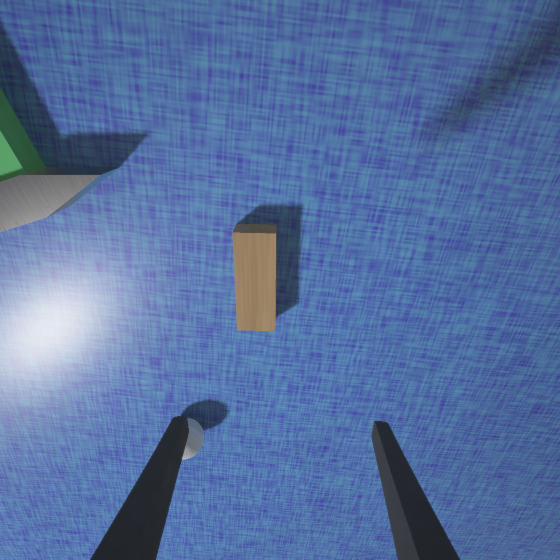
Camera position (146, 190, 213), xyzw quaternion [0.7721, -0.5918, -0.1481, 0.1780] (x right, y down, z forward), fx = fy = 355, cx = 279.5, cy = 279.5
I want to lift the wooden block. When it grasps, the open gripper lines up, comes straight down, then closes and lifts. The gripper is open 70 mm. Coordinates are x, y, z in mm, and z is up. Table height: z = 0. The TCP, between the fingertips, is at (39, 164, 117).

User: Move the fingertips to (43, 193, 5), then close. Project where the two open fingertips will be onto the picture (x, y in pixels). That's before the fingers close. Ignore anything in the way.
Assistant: (186, 269) and (294, 272)

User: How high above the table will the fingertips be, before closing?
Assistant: 5 mm

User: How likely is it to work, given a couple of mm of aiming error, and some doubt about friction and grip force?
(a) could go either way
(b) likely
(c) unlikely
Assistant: b

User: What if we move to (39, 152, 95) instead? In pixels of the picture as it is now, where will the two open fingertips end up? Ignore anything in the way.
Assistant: (226, 388) and (386, 391)

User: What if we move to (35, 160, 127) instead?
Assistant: (188, 456) and (382, 461)
